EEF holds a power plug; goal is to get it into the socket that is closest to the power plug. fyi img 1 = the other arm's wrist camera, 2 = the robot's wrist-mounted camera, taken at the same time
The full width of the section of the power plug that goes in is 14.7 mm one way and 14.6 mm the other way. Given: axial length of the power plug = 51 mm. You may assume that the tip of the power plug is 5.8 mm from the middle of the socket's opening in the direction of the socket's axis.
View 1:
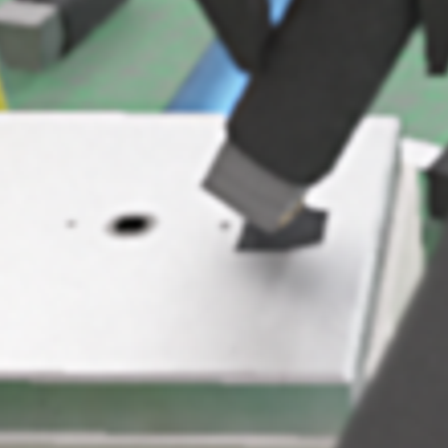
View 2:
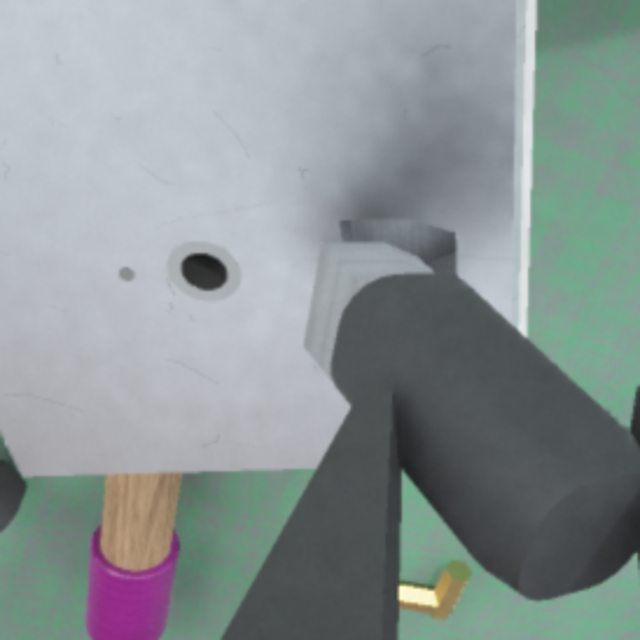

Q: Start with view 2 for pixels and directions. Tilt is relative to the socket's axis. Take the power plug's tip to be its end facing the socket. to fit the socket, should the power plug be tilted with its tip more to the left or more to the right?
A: right

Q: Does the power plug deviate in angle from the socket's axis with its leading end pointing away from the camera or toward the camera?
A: away

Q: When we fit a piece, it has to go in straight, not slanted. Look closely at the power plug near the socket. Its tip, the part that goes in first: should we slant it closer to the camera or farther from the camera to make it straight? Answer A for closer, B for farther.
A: A

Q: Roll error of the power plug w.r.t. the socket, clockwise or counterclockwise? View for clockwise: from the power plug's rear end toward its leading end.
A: clockwise

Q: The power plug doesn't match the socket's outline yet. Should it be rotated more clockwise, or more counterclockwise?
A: It should be rotated more counterclockwise.
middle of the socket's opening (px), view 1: [284, 226]
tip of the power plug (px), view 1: [251, 197]
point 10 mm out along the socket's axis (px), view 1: [278, 178]
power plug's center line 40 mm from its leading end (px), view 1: [354, 12]
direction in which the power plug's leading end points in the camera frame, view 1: [-0.51, 0.71, 0.49]
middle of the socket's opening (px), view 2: [401, 267]
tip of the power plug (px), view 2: [361, 292]
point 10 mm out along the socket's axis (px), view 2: [399, 313]
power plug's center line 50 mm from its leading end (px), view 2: [587, 533]
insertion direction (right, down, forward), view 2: [-0.04, -0.72, 0.69]
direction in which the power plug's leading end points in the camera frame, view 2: [-0.54, -0.58, 0.61]
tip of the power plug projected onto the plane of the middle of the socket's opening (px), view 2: [364, 266]
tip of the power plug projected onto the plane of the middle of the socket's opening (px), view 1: [255, 225]

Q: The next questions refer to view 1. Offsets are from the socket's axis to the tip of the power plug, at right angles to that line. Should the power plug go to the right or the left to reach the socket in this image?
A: The right

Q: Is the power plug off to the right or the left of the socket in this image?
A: The left
